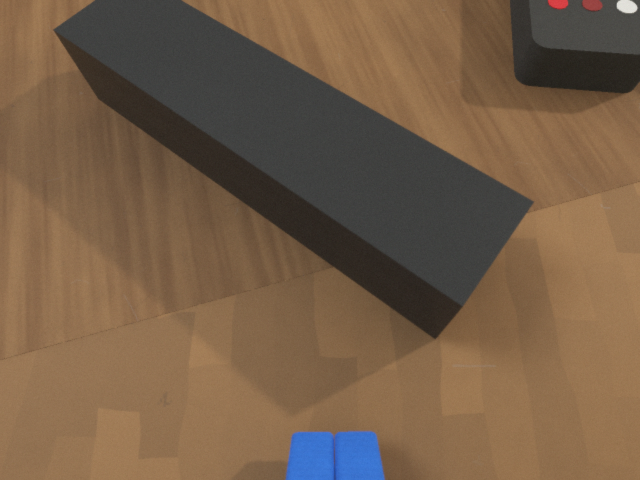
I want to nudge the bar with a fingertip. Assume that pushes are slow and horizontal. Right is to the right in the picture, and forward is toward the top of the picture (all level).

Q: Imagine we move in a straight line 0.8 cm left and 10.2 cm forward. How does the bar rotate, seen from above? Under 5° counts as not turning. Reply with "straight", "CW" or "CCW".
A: CCW

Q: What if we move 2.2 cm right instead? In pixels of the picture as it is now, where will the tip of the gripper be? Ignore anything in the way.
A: (422, 456)

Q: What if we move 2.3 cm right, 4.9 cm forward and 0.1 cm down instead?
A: (409, 275)

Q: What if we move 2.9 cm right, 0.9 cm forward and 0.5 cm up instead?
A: (450, 415)
